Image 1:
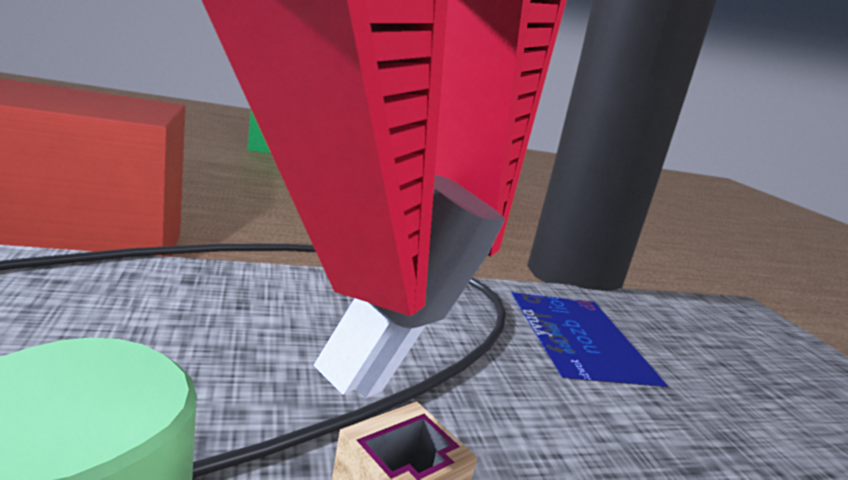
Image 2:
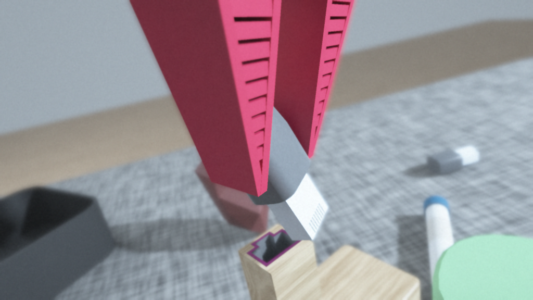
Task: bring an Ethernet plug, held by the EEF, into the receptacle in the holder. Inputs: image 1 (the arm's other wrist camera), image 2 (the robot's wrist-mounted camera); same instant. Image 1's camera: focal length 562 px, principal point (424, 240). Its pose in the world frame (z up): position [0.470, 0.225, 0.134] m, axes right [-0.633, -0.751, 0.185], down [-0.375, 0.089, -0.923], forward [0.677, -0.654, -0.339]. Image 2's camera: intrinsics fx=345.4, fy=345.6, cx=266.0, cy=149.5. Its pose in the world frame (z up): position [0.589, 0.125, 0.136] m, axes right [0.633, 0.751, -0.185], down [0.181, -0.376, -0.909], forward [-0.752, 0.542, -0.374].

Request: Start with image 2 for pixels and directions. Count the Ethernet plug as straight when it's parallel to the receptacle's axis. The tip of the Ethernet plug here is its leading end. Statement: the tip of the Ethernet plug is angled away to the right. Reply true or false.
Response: true
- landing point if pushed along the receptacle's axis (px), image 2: (315, 249)
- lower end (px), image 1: (349, 372)
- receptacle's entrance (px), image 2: (274, 246)

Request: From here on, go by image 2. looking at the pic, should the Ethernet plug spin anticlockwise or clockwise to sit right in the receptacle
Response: clockwise

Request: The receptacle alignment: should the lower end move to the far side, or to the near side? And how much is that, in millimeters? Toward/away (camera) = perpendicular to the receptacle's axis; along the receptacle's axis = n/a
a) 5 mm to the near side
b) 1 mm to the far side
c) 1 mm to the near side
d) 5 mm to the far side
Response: d

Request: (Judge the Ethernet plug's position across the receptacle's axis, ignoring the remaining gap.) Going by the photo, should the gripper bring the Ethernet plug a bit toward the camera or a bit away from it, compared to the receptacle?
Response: A bit away from the camera, 5 mm.

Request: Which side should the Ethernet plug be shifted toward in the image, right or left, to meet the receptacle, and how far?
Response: Left, 11 mm

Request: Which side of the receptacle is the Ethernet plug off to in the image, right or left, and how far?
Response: Right, 11 mm
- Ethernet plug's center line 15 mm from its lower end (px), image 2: (283, 182)
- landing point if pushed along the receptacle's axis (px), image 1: (342, 416)
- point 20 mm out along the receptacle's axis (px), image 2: (261, 186)
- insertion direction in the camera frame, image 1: [-0.18, 0.92, 0.34]
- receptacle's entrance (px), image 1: (408, 443)

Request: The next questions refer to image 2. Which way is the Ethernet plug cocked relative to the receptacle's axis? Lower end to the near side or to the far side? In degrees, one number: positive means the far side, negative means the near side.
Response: 1

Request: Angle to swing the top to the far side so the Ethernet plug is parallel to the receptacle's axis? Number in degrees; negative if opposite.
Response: 1
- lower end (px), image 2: (310, 224)
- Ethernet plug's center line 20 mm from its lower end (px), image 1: (413, 272)
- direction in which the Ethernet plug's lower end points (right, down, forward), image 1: [-0.52, 0.82, 0.26]
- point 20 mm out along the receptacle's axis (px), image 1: (432, 335)

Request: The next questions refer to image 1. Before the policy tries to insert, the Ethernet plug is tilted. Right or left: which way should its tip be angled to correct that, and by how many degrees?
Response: Right, 20 degrees
